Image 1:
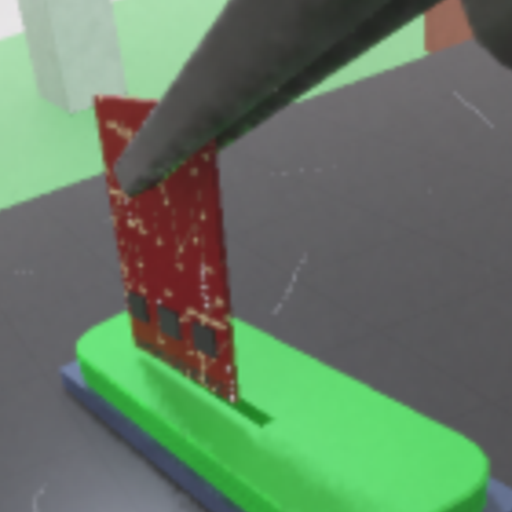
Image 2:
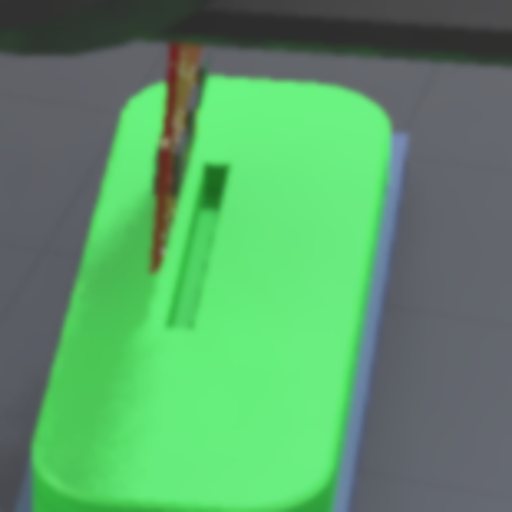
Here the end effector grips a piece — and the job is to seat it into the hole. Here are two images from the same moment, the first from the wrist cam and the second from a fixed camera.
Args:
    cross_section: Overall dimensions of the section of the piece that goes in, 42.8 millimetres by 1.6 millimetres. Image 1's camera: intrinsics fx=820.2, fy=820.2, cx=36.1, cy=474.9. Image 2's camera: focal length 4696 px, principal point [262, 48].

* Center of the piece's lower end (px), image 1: [182, 371]
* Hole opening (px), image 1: [207, 384]
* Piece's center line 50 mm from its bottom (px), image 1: [153, 158]
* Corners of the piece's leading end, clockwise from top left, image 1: [134, 347], [139, 344], [239, 401], [233, 403]
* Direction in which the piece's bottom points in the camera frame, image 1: [0.21, 0.82, 0.54]
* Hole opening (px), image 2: [198, 243]
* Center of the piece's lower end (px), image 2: [173, 203]
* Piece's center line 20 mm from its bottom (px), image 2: [184, 77]
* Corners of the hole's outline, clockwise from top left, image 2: [203, 162], [231, 164], [193, 330], [164, 327]
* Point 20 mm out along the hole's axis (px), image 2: [200, 120]
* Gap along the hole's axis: 4 mm
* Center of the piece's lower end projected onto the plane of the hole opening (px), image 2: [173, 227]
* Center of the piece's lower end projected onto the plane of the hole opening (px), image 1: [184, 385]
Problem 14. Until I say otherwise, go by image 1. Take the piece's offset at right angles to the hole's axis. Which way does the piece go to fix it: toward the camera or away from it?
Toward the camera, 1 mm.
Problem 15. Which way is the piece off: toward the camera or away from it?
Away from the camera, 1 mm.
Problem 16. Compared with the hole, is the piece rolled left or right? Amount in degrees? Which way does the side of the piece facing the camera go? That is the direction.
0 degrees
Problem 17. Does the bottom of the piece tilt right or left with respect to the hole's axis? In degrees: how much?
Left, 1 degree
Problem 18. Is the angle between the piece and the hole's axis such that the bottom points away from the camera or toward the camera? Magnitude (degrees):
Toward, 5 degrees
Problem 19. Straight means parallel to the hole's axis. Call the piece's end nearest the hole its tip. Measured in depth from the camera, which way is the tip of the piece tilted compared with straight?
Toward the camera
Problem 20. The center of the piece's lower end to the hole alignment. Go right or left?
Right
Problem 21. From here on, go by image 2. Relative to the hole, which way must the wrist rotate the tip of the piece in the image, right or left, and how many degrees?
Right, 4 degrees
